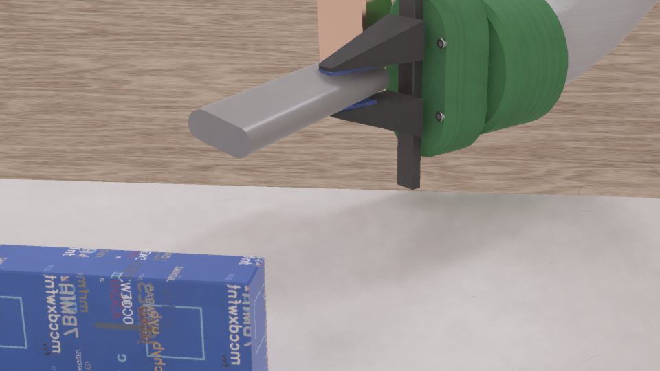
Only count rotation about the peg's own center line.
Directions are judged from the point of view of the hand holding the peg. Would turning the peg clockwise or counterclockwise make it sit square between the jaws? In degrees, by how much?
clockwise, 17°

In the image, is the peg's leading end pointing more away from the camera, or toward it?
toward

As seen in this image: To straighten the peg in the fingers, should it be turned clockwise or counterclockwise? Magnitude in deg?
counterclockwise, 17°
